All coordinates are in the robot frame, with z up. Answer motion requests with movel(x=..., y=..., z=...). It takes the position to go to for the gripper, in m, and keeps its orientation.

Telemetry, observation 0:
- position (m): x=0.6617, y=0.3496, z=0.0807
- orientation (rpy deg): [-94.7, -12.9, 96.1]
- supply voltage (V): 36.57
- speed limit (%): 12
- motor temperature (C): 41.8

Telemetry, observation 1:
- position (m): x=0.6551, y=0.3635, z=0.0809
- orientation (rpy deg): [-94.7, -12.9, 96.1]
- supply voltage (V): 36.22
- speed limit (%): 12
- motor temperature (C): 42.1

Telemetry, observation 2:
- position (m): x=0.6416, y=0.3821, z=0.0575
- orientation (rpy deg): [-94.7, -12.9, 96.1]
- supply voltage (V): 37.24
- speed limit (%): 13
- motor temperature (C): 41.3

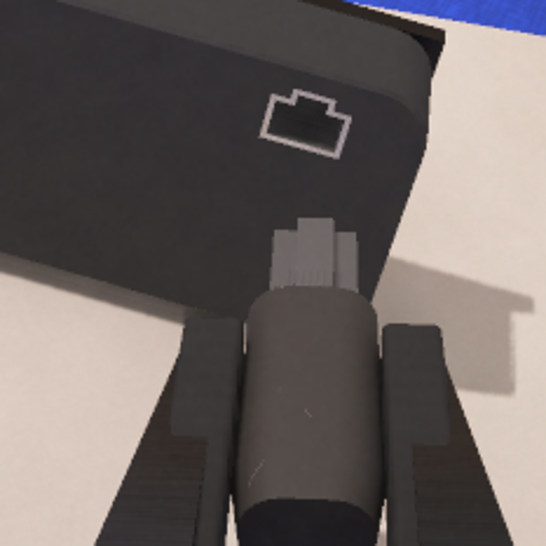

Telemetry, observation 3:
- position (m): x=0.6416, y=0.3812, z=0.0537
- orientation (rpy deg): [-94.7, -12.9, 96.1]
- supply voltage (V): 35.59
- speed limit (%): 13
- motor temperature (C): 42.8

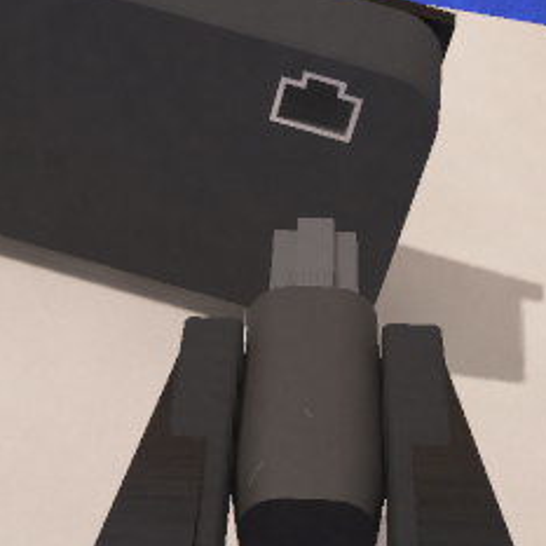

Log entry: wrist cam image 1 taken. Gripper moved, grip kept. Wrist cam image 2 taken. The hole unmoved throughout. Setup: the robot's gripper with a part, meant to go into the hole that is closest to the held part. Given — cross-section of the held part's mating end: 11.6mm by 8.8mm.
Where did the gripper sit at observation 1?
x=0.6551, y=0.3635, z=0.0809

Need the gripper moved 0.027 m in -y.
movel(x=0.6416, y=0.3542, z=0.0537)
